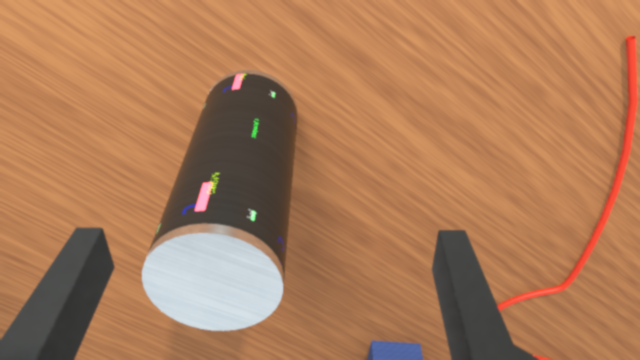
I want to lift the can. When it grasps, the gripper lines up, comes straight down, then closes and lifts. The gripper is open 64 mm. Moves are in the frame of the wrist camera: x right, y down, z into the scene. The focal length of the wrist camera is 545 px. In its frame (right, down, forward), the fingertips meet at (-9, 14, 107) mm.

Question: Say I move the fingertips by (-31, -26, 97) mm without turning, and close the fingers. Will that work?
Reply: No

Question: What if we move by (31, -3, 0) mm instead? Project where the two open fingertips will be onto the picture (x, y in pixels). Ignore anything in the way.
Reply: (264, 232) and (591, 235)

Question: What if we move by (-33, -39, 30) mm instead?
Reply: (25, 78) and (279, 80)

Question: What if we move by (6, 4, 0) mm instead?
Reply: (138, 267) and (464, 270)

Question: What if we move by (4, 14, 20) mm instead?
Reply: (160, 296) and (434, 298)
